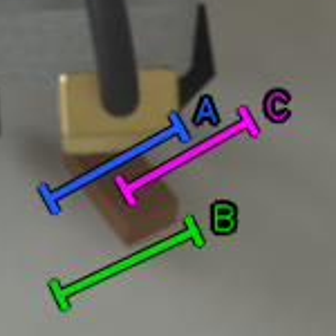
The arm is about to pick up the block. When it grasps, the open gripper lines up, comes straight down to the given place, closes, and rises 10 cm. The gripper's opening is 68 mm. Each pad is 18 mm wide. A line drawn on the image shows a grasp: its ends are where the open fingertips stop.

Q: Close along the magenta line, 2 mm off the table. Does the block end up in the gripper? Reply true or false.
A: false
